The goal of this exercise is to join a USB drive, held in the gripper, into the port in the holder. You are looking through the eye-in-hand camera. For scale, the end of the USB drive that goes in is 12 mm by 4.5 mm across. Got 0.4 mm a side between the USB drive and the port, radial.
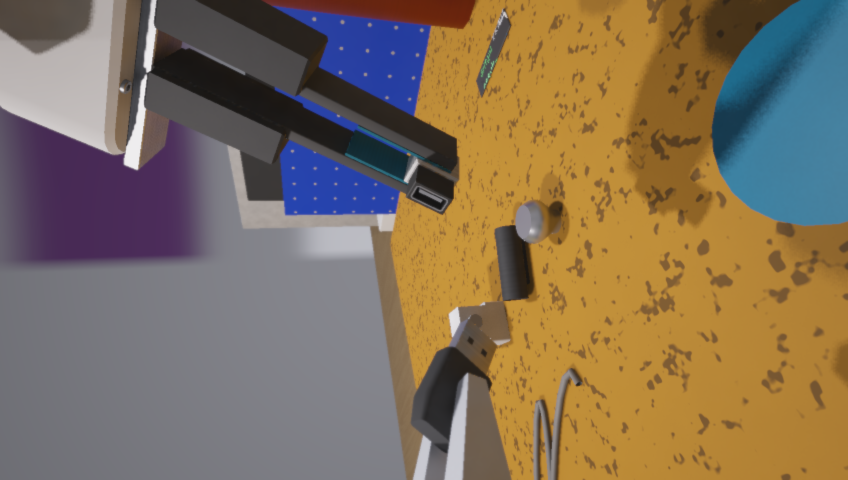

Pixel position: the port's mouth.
(429, 198)
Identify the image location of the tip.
(478, 334)
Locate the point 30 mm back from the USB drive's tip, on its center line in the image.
(439, 425)
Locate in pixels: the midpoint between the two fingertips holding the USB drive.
(456, 393)
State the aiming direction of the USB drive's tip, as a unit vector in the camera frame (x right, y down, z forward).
[0.40, -0.58, 0.71]
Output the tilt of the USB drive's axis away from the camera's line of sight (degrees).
53°
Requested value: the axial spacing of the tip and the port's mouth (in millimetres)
57.6 mm
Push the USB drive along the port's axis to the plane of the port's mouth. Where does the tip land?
(474, 219)
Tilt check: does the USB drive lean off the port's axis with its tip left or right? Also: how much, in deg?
right, 20°
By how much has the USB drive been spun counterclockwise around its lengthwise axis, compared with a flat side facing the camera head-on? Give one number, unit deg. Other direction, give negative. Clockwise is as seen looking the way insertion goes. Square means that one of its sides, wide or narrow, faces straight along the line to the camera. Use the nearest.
-28
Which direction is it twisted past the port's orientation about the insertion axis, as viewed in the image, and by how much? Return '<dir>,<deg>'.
clockwise,11
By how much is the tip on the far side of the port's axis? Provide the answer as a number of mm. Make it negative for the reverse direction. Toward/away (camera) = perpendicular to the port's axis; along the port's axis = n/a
9.1
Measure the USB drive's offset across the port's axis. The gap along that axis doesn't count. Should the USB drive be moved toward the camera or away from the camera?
toward the camera
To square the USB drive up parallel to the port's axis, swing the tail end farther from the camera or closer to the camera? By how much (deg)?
closer, 2°
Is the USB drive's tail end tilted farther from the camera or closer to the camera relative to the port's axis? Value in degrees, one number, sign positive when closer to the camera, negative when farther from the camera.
-2
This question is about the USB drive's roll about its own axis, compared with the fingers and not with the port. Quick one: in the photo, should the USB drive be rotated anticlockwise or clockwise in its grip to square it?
It should be rotated anticlockwise in its grip.
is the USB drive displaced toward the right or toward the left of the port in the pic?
toward the right
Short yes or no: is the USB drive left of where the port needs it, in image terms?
No
